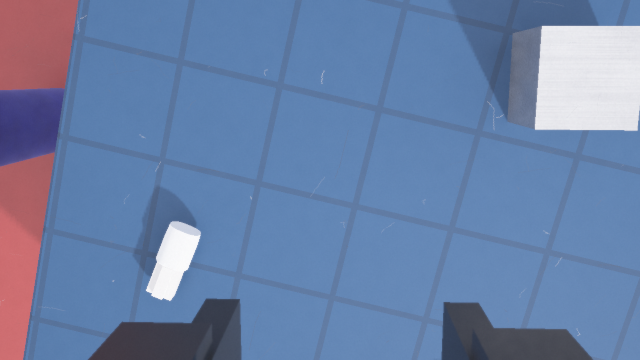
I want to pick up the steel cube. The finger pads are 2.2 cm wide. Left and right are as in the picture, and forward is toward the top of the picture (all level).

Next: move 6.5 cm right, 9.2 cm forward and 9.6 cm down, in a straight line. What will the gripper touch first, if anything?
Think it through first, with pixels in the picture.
Path of the gripper's tip: (340, 338) to (512, 8)
Height above the table: 11.3 cm to 1.7 cm
After 12.0 cm, a finger hits the steel cube at (579, 80).
Answer: The steel cube
